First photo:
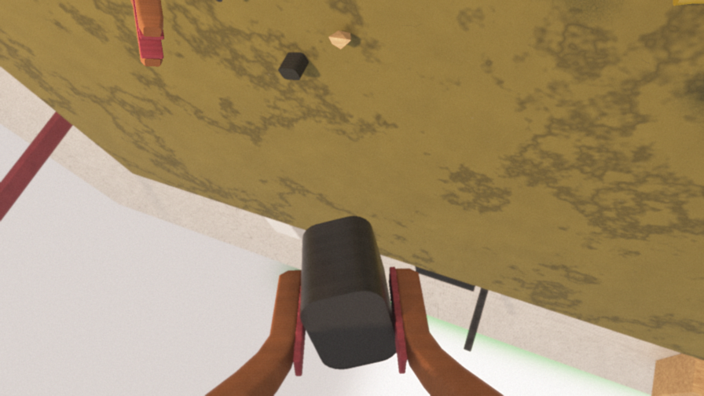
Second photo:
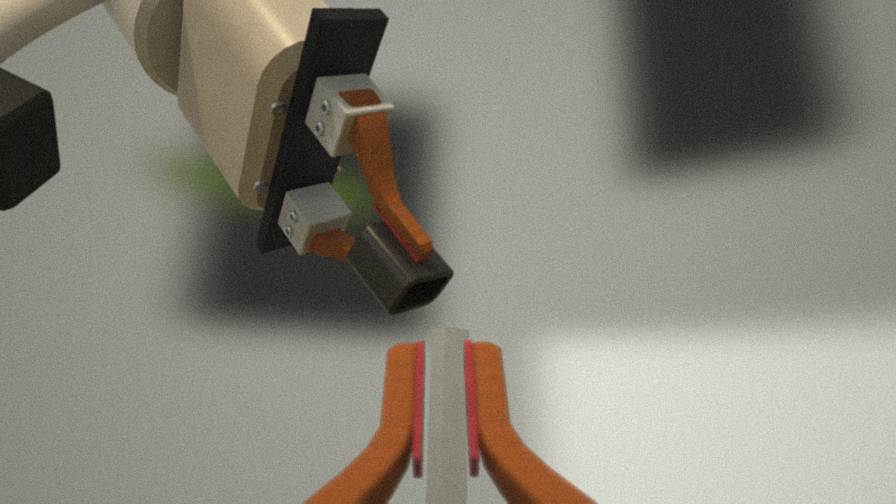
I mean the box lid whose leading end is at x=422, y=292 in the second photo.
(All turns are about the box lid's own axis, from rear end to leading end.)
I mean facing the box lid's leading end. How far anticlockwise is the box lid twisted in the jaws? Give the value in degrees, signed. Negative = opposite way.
-14

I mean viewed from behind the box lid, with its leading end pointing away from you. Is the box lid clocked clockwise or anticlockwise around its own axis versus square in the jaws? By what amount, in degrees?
Anticlockwise, 14°

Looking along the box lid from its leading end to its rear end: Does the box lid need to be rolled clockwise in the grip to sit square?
No

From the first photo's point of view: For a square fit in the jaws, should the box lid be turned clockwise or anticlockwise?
Clockwise
